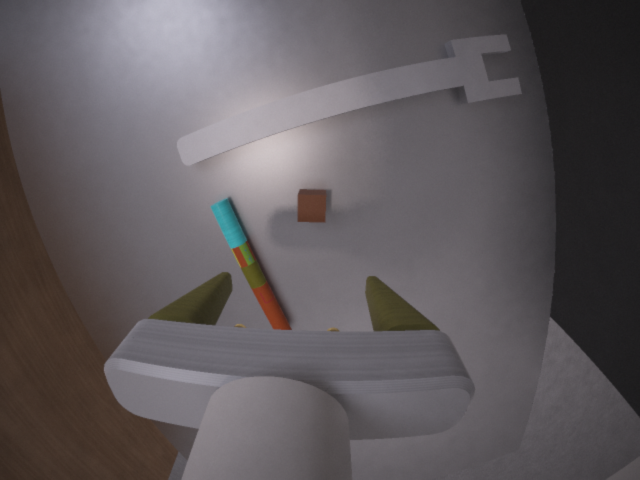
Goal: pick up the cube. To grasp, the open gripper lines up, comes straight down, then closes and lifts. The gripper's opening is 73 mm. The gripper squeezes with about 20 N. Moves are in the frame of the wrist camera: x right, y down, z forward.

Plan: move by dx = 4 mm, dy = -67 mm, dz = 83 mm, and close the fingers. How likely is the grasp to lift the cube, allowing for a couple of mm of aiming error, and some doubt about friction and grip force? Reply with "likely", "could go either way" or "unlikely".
could go either way

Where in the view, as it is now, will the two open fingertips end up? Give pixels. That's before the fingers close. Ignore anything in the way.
[264, 185] and [355, 187]

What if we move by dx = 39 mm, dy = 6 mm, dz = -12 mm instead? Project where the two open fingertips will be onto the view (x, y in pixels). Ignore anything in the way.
[301, 298] and [440, 298]

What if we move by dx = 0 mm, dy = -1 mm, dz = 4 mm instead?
[233, 279] and [364, 283]

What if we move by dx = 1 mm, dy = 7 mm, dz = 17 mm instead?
[241, 289] and [363, 292]

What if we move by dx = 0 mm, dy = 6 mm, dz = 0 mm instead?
[232, 292] and [365, 296]

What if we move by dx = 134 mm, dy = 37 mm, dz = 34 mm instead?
[443, 326] and [526, 320]

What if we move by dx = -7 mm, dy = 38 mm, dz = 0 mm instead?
[222, 346] and [351, 351]

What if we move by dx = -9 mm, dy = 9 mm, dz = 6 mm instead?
[219, 295] and [347, 299]
